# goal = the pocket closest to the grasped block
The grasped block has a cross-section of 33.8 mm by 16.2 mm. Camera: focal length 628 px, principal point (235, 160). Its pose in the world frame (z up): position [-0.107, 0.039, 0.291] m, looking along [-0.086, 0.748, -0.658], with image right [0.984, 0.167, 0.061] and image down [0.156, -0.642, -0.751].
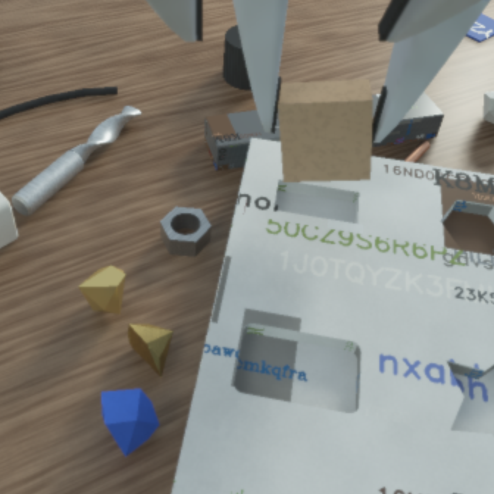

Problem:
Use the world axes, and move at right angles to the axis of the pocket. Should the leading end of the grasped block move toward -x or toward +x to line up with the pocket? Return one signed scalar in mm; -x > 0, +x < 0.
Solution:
0.9

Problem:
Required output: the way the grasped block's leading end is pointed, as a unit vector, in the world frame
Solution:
[0.18, -0.09, -0.98]

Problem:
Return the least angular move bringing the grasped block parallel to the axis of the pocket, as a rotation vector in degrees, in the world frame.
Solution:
[10, 10, 1]

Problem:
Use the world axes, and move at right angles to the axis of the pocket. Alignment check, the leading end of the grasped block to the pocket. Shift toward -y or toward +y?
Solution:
-y

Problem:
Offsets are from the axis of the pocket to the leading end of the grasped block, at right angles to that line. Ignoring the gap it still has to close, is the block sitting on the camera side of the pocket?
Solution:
No

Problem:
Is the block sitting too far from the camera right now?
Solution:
Yes

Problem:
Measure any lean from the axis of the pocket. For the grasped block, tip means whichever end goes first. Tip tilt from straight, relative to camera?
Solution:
10° toward the camera.

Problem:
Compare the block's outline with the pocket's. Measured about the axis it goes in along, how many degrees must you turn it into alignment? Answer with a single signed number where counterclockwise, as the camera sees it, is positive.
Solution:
-5 degrees

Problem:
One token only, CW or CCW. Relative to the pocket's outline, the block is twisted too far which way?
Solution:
CCW
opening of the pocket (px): (317, 201)
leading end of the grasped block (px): (325, 169)
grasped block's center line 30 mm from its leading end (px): (324, 104)
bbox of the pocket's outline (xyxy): [273, 179, 359, 223]
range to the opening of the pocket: 26.7 cm
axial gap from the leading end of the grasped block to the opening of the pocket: 18.3 mm
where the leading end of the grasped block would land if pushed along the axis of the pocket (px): (319, 198)
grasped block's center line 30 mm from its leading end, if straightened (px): (338, 114)
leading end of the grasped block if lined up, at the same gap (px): (323, 171)
